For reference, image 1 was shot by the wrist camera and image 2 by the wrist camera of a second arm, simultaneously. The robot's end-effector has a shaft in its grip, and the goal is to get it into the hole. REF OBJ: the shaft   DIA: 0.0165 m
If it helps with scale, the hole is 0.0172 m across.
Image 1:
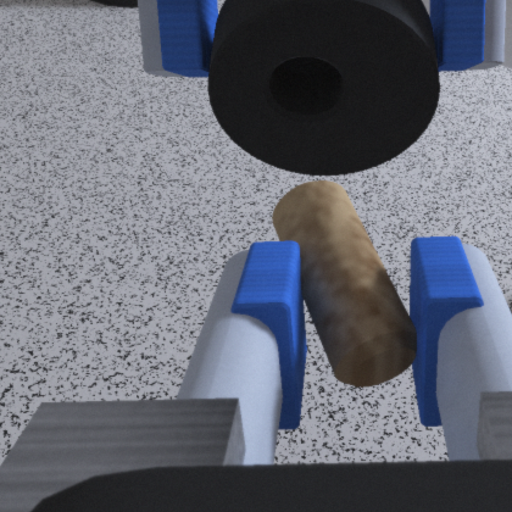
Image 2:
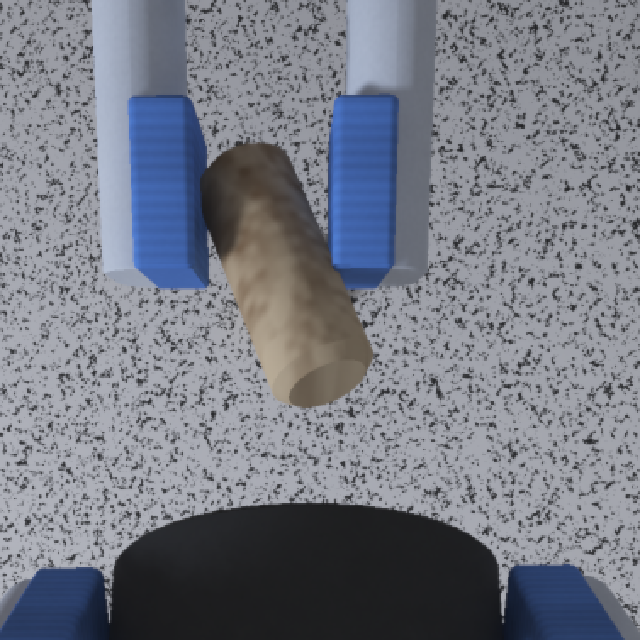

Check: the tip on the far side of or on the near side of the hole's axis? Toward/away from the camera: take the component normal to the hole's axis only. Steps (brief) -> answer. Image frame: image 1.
Image 1: tip at [307, 203], hole at [306, 91]
Image 2: tip at [327, 384], hole at [333, 569]
Let g be the gap along the axis, d the offset away from image 1's camera, and s the offset to the right in image 1
s ≈ 0.6 mm
In image 1 it looks 22.4 mm out along the axis: 0.67 g + 0.74 d = 22.4
In image 2 it looks 28.2 mm out along the axis: 0.94 g - 0.34 d - 0.01 s = 28.2
Solving: g = 30.9 mm, d = 2.3 mm
So: Far side
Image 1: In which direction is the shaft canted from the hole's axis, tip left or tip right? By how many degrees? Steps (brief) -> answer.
Tip at [307, 203]
30 mm back along its center line: [360, 318]
If it were straight, that would be at [305, 332]
The difference has a component of 54.4 px right
At about 5.44 px/mm, that's 54.4 / 5.44 = 10.0 mm
Its rear end leans asin(10.0 / 30) = 19° that way, so its tip points left
So: Left, 19°
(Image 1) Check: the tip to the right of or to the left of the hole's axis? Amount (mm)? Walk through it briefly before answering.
Tip at [307, 203], hole at [306, 91]
Gap along the axis ≈ 30.8 mm
Pushed straight in, it lands at [308, 98]
Its miss has a component of 2.5 px right
Scale that way ≈ 4.32 px/mm
Offset = 2.5 / 4.32 = 0.6 mm
So: Right, 0.6 mm
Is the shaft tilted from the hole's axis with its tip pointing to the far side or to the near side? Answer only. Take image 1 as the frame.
Far side
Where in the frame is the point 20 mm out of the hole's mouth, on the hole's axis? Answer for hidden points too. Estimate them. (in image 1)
[305, 156]
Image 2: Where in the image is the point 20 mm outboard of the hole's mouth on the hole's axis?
[331, 441]
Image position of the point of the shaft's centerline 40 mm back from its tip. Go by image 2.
[241, 177]
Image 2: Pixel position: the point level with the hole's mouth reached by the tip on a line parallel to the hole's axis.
[330, 575]
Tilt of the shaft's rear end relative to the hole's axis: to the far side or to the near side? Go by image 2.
Near side
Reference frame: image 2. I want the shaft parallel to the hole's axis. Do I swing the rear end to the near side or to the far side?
Far side
